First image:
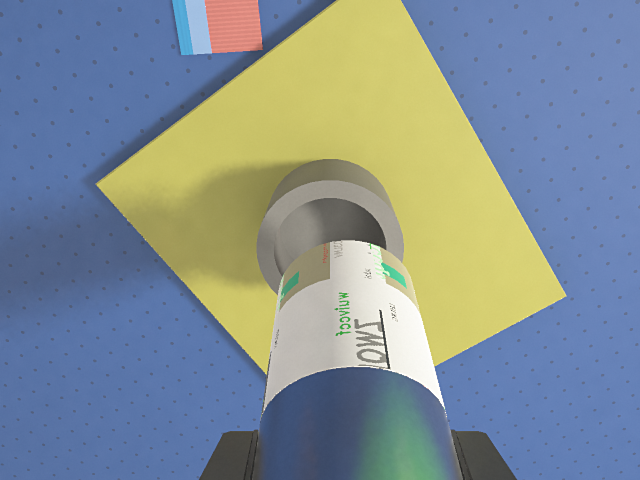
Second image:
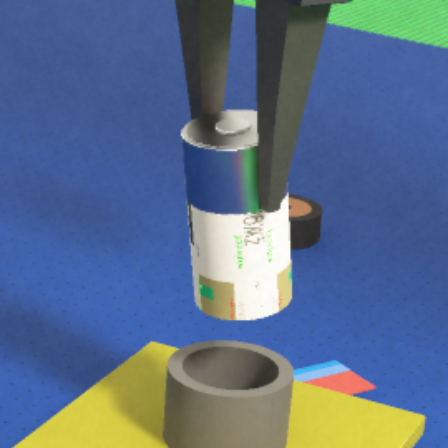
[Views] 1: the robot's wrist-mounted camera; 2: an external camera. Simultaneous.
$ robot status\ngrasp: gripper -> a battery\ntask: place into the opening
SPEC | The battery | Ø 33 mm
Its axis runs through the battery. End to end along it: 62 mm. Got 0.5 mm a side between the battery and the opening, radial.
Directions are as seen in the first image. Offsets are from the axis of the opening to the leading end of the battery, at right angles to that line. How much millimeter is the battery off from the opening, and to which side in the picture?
3.8 mm to the right
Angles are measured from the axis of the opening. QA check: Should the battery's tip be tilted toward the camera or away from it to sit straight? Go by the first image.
The tip should be tilted 9° away from the camera.
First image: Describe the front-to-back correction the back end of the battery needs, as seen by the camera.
Leaning toward the camera
